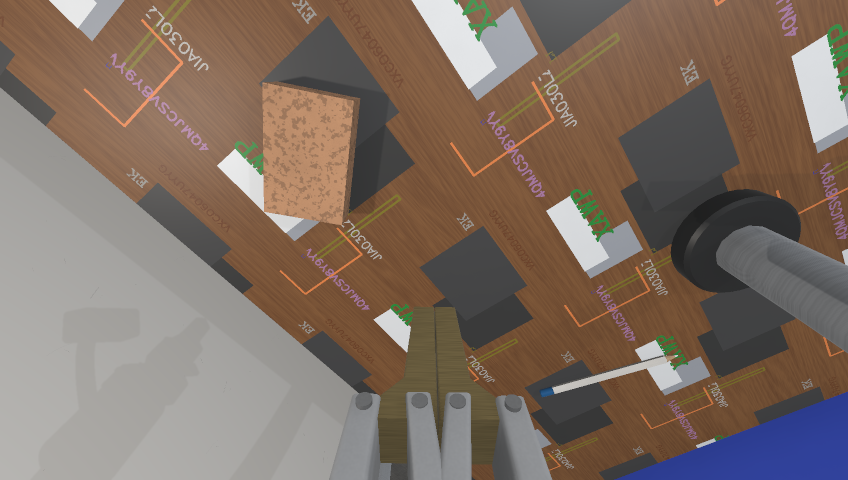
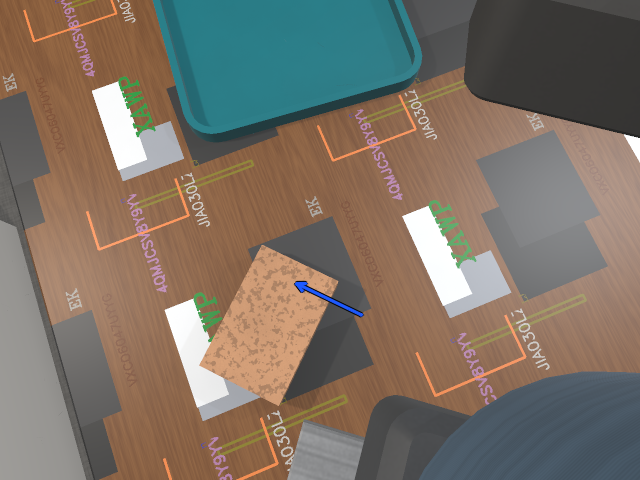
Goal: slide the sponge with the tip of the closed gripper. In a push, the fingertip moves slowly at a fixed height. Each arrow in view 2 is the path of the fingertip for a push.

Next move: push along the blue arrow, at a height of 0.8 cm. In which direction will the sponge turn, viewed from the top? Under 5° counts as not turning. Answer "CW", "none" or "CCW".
CCW
